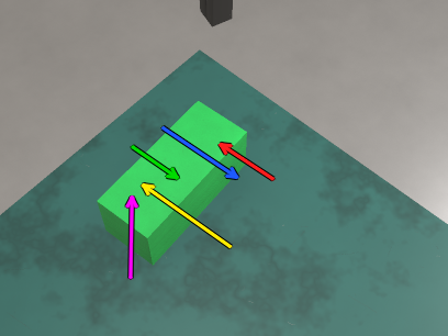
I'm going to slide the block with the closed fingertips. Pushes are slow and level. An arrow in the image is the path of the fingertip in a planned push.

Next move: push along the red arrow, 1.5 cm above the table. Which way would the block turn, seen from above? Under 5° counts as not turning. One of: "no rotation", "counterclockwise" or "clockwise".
counterclockwise

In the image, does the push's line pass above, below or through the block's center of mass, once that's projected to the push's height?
Above it
